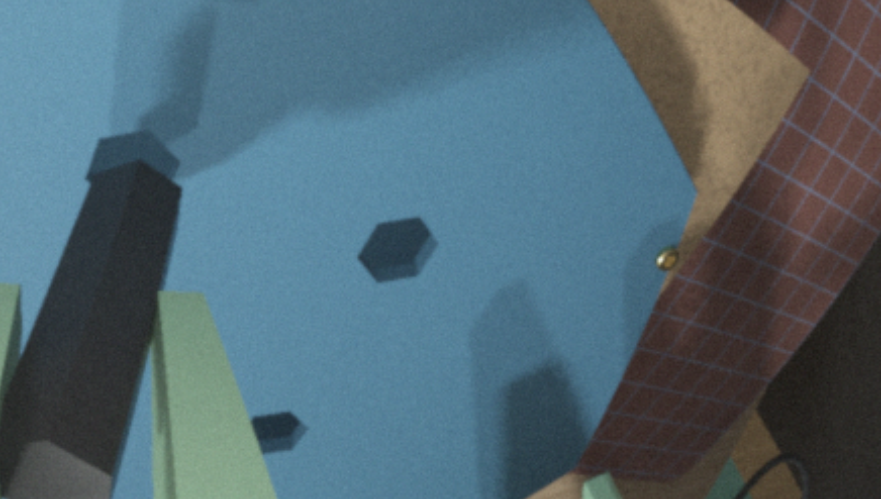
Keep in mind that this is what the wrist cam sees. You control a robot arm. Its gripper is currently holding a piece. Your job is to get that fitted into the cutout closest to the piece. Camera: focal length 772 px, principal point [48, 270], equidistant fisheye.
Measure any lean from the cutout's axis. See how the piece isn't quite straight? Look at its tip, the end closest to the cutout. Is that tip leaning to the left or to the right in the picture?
Right
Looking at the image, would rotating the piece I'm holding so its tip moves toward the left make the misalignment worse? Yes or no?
No
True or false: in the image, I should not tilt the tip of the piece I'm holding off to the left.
False
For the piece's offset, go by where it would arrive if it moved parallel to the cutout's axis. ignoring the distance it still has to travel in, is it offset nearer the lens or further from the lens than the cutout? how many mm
nearer the lens, 0.7 mm
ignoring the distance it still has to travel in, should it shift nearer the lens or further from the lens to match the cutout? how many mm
further from the lens, 0.7 mm
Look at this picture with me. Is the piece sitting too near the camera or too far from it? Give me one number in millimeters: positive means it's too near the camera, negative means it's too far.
+0.7 mm
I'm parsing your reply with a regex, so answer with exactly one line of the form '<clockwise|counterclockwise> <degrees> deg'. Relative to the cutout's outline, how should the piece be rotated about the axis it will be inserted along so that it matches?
clockwise 15 deg
